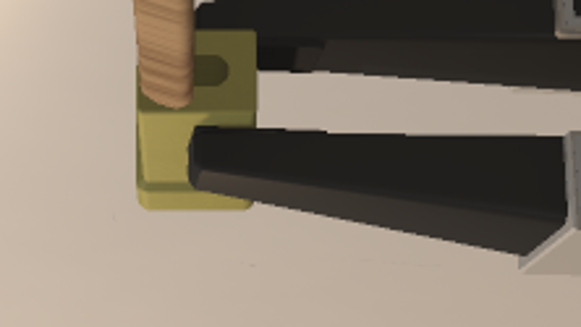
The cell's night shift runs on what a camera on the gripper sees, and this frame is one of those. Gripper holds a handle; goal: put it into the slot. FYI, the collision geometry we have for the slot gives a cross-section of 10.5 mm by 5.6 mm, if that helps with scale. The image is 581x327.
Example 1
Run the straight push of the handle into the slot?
No. Roll the handle 19 degrees counterclockwise, as seen from its back end. Move the handle 5 mm right and 6 mm farther from the camera. Then slide it straight in.
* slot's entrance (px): (196, 70)
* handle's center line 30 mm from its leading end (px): (164, 22)
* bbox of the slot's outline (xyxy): [165, 54, 228, 86]
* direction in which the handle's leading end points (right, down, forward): [0.00, 0.27, 0.96]
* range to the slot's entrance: 25.0 cm
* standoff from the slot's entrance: 2 mm
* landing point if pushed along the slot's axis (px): (168, 104)
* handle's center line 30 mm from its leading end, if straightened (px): (164, 22)
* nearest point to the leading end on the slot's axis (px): (196, 65)
